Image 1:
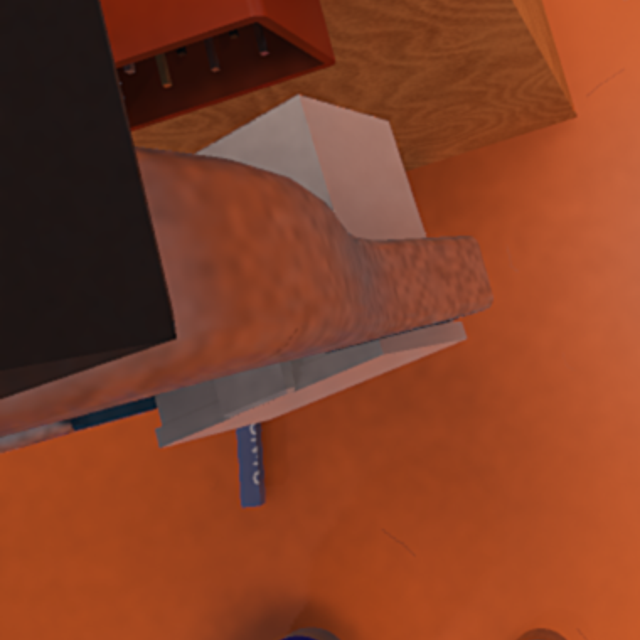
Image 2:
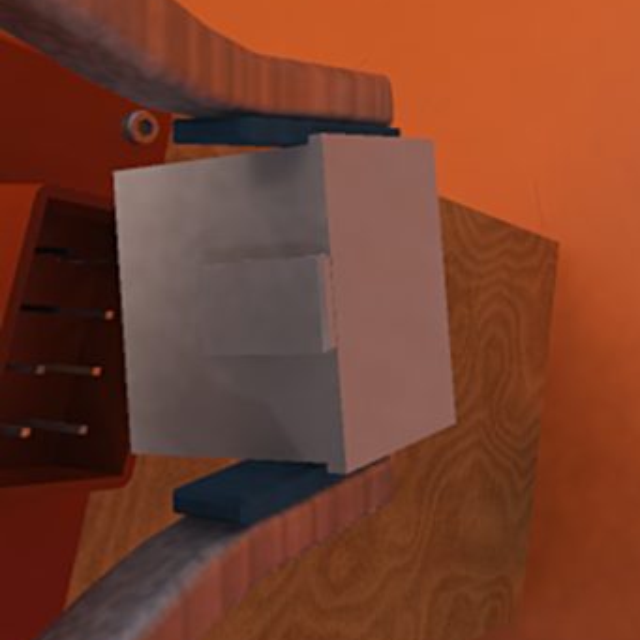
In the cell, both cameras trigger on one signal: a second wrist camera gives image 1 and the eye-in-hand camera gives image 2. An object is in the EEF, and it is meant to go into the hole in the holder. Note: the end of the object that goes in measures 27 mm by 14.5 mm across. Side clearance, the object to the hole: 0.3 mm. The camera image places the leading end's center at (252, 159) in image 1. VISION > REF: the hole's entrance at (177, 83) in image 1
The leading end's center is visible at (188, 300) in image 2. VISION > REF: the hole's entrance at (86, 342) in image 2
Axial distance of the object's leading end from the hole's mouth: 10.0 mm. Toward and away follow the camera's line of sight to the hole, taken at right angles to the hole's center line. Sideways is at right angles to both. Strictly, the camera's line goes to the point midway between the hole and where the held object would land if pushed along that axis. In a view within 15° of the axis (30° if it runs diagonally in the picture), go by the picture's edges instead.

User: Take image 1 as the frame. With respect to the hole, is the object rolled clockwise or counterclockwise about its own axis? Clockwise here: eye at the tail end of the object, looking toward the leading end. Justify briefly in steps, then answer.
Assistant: Across its leading end, its midline runs from (166, 206) to (346, 107)
Matched to the hole, that would run from (143, 202) to (363, 114)
So it's rolled about 14° counterclockwise
Final answer: Counterclockwise

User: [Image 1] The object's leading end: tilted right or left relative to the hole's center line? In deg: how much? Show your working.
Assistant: Leading end at (252, 159)
20 mm back along its center line: (301, 329)
If it were straight, that would be at (296, 333)
The difference has a component of 5.0 px right
At about 10.1 px/mm, that's 5.0 / 10.1 = 0.5 mm
Its tail end leans asin(0.5 / 20) = 1° that way, so its leading end points left
Final answer: Left, 1 degree

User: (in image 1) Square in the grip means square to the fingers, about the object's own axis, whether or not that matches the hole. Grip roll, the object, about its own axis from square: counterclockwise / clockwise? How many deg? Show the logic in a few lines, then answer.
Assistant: Across its leading end, its midline runs from (166, 206) to (346, 107)
Square in the fingers, that would run from (166, 206) to (346, 107)
So it's rolled about 0°
Final answer: 0 degrees

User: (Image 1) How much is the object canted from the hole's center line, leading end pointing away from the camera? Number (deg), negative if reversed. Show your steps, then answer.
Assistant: If it were straight, the object would be seen about 74° from end-on
It's seen about 68° from end-on
Its tail end leans 74 - 68 = 6° toward the camera, so its leading end points away from the camera
Final answer: 6
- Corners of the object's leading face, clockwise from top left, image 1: (107, 201), (298, 92), (387, 119), (216, 210)
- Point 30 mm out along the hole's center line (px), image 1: (242, 348)
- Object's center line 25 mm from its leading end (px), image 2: (378, 291)
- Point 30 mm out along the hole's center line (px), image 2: (321, 361)
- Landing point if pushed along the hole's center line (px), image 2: (117, 296)
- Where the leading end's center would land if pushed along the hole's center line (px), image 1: (231, 75)

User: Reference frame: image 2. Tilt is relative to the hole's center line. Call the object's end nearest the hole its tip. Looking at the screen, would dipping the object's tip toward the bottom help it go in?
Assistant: No

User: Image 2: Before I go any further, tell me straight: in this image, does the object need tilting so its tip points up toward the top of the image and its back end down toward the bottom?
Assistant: Yes
